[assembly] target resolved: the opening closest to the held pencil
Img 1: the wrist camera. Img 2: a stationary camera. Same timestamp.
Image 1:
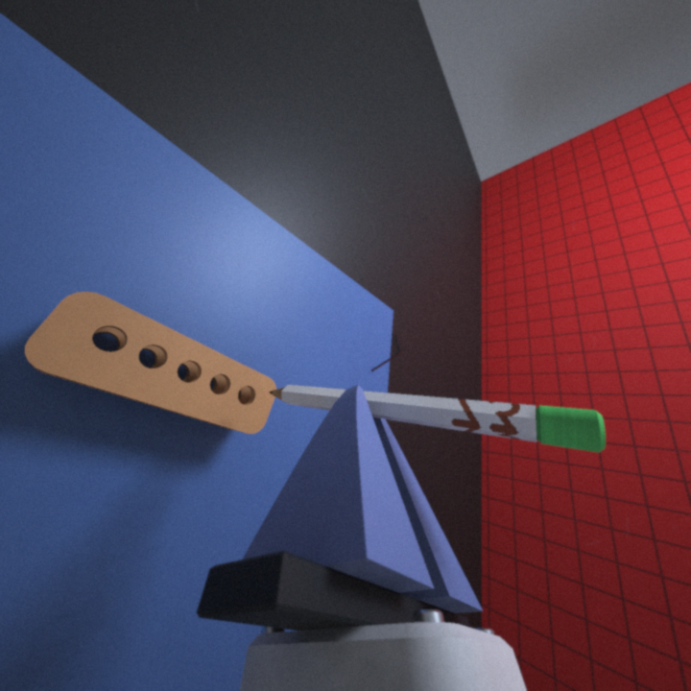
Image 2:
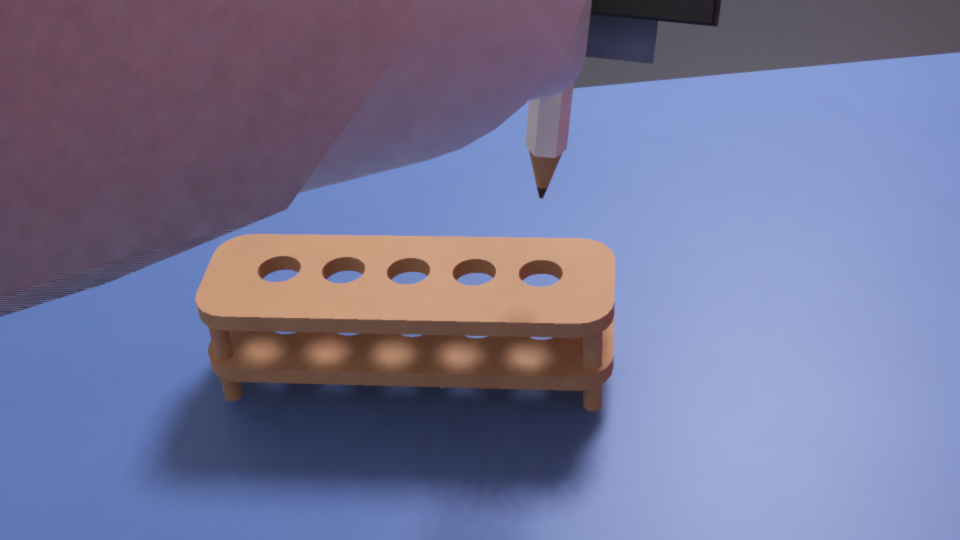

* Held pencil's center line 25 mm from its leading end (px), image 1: (300, 396)
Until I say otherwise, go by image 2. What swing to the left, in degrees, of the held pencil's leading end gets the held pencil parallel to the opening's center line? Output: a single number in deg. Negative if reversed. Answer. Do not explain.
-6
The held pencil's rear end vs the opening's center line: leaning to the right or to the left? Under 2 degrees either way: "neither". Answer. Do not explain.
Right
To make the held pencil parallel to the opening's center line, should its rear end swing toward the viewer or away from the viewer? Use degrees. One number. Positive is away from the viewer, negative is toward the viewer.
+2
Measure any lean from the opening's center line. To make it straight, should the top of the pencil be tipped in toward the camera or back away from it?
It should be tipped 2 degrees back away from the camera.
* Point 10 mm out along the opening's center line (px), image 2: (539, 243)
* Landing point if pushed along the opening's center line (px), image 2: (543, 267)
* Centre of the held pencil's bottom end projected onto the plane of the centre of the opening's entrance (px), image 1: (249, 391)
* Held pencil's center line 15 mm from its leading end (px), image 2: (545, 149)
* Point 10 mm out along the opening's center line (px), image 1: (255, 395)
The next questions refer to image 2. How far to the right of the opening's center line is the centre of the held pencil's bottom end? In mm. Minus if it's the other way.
+0.7
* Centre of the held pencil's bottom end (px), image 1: (269, 392)
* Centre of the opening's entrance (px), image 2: (540, 273)
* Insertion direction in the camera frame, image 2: [0.05, 0.79, 0.61]
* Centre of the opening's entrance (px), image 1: (246, 395)
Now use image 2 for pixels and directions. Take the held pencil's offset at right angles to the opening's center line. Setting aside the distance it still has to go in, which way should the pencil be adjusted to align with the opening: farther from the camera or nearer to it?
Nearer
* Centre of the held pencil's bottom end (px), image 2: (541, 197)
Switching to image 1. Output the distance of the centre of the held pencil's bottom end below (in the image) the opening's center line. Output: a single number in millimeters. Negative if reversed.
-2.1
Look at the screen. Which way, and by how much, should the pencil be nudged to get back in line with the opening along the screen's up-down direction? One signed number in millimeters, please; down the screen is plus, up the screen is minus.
+2.1 mm
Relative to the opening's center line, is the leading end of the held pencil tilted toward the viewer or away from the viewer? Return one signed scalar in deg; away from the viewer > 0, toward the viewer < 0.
-5
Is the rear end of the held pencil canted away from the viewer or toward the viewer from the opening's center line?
Away
